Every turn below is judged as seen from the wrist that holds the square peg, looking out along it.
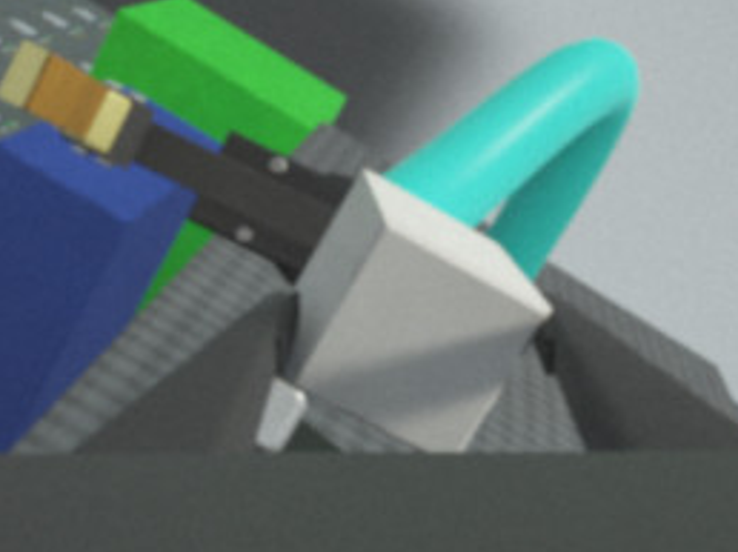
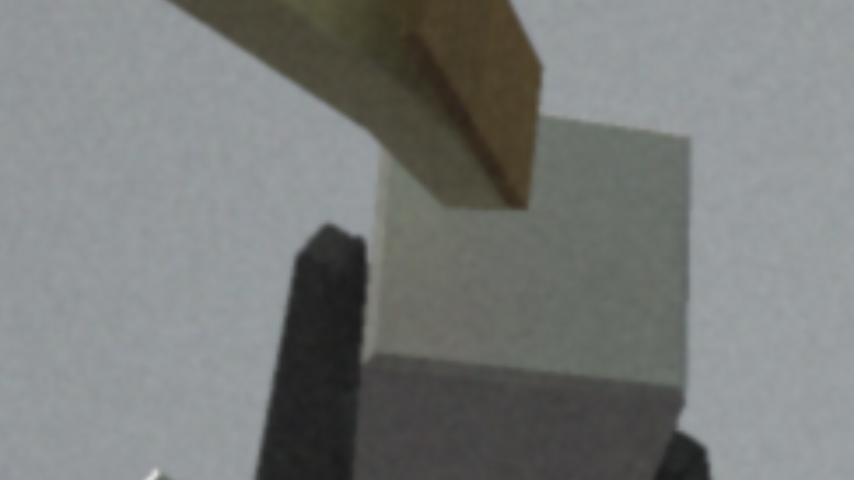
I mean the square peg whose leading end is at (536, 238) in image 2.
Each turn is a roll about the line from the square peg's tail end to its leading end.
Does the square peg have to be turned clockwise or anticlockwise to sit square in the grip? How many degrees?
anticlockwise, 31 degrees
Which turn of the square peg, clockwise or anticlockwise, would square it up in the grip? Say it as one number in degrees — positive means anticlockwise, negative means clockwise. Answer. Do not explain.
31
